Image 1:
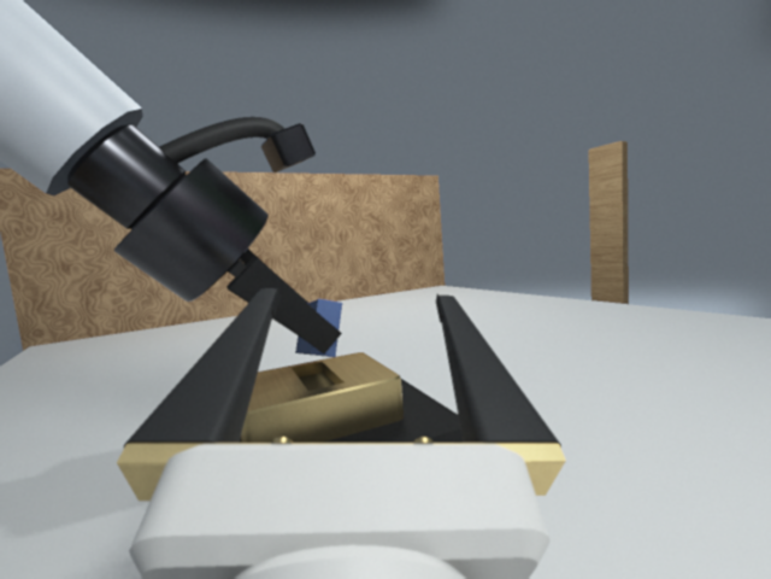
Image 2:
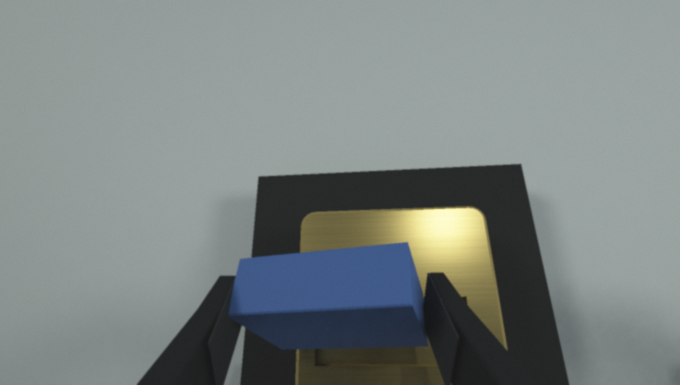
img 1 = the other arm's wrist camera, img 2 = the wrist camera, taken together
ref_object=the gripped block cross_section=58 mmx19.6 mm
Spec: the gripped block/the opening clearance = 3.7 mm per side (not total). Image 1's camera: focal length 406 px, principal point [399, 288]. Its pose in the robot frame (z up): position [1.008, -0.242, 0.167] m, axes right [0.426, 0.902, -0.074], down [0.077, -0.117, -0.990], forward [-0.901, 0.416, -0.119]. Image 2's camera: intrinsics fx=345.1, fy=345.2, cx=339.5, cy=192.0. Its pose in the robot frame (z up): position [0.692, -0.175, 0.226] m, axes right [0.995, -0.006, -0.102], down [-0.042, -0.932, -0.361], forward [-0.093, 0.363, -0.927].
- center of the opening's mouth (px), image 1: [315, 374]
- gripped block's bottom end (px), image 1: [314, 355]
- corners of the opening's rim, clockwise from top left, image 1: [290, 367], [322, 361], [345, 382], [308, 390]
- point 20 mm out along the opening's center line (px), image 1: [313, 349]
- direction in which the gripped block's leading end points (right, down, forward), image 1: [-0.10, 0.98, -0.18]
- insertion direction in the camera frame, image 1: [0.07, 0.99, 0.12]
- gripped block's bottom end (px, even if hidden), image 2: [352, 322]
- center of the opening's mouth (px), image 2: [391, 330]
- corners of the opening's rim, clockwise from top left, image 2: [315, 298], [466, 296], [475, 366], [314, 366]
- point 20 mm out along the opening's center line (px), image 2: [393, 331]
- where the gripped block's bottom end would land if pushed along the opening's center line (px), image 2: [353, 322]
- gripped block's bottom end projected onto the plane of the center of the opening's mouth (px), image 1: [315, 368]

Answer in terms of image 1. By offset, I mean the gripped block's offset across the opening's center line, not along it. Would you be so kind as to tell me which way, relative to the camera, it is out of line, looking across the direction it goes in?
Away from the camera

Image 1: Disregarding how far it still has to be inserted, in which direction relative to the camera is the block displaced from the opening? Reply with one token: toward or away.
away

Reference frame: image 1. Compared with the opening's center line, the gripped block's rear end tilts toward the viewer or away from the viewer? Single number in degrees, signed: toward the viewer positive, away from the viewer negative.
-15

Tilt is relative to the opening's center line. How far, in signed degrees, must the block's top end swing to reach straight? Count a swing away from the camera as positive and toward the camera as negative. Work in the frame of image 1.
-15°

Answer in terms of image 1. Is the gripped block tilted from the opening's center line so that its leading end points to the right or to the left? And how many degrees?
left, 14 degrees

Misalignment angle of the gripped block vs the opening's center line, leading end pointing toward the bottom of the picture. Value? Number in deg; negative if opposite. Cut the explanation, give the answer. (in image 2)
16
